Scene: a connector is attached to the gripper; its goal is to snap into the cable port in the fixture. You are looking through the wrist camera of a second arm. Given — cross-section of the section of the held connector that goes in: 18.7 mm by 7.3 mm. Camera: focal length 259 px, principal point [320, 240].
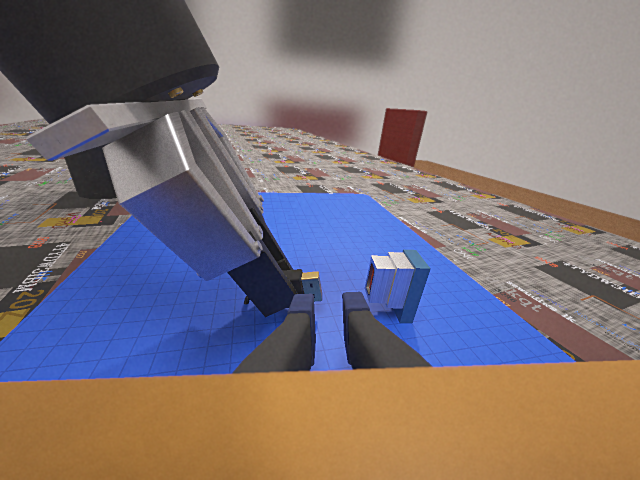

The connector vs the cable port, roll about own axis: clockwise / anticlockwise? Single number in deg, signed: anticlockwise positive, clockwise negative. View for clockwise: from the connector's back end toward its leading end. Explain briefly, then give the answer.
Across its leading end, its midline runs from [318, 274] to [322, 297]
Matched to the cable port, that would run from [318, 273] to [322, 297]
So it's rolled about 1° clockwise
So: -1
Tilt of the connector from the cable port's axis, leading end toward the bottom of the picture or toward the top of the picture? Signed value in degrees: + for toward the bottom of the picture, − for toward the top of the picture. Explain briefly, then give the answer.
Leading end at [320, 286]
10 mm back along its center line: [304, 287]
If it were straight, that would be at [304, 285]
The difference has a component of 2.0 px toward the bottom of the picture
At about 1.64 px/mm, that's 2.0 / 1.64 = 1.2 mm
Its back end leans asin(1.2 / 10) = 7° that way, so its leading end points toward the top of the picture
So: -7
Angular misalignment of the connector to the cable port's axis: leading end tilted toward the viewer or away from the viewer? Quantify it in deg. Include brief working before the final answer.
If it were straight, the connector would be seen about 84° from end-on
It's seen about 96° from end-on
Its back end leans 96 - 84 = 12° away from the viewer, so its leading end points toward the viewer
So: toward, 12°
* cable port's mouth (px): [370, 279]
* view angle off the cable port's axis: 74°
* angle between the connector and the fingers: 75°
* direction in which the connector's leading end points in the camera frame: [0.99, -0.11, -0.09]
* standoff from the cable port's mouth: 31.5 mm
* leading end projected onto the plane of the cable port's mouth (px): [370, 287]
